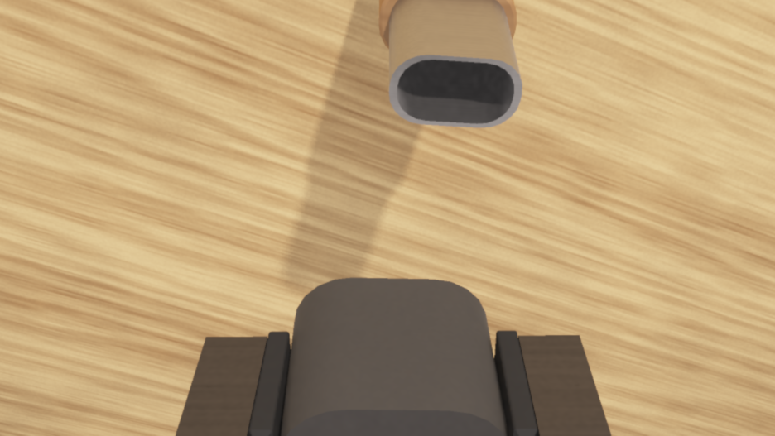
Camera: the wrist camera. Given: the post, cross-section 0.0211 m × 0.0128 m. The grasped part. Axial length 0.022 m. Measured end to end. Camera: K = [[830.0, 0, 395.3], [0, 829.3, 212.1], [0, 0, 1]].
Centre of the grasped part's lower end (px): [390, 327]
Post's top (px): [455, 92]
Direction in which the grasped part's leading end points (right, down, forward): [-0.03, -0.53, 0.85]
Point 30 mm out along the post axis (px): [469, 214]
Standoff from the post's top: 42.3 mm
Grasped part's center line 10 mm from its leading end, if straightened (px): [390, 391]
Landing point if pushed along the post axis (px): [390, 134]
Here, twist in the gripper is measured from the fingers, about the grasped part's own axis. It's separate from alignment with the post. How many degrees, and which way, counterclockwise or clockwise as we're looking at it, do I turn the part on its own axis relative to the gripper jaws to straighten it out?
3 degrees counterclockwise
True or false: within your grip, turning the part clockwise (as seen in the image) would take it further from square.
True
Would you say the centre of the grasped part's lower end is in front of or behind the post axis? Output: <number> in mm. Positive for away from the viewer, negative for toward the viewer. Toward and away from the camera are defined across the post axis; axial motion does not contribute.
7.3
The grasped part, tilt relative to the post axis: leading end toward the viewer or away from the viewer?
Away
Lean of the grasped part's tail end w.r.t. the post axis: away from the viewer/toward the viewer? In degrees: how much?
8 degrees toward
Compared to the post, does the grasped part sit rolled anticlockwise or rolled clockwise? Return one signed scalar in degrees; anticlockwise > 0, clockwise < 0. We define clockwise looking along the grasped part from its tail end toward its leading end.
2
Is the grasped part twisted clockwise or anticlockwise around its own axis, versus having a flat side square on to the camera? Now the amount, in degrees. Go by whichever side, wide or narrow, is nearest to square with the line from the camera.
4 degrees clockwise
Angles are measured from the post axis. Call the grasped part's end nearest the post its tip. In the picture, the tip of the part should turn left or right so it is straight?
right
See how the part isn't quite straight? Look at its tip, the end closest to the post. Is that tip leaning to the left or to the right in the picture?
Left
